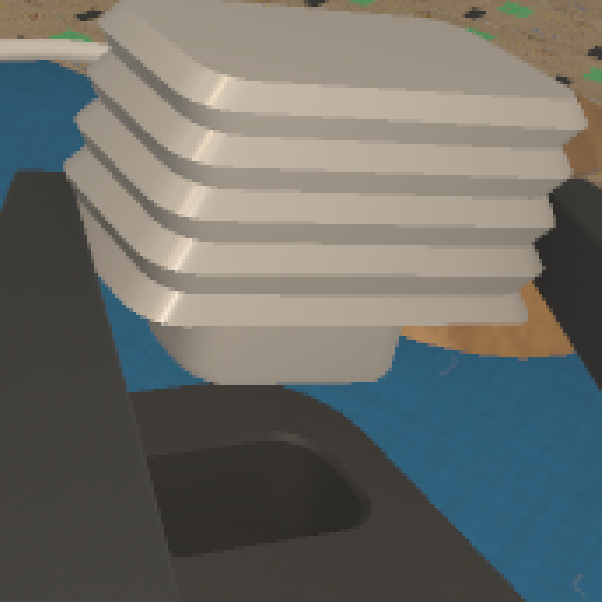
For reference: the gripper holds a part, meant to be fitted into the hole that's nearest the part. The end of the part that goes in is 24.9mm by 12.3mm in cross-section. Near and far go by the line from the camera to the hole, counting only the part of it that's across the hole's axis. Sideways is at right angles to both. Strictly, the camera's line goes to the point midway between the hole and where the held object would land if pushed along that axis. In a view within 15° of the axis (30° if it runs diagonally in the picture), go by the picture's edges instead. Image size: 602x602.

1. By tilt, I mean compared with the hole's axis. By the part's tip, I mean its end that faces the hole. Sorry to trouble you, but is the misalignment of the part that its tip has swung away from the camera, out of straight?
No

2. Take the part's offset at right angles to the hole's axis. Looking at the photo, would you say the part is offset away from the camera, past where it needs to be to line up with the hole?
Yes

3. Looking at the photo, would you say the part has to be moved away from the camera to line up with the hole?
No

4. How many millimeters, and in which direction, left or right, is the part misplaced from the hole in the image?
1.1 mm, right

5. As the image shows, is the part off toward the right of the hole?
Yes

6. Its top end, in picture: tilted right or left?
right

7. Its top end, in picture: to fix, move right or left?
left

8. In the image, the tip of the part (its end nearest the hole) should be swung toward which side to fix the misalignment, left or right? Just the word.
right

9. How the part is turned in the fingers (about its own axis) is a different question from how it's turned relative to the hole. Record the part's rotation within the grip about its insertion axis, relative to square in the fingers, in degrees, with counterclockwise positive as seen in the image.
+20°

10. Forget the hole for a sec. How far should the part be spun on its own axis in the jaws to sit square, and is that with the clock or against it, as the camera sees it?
20 degrees with the clock
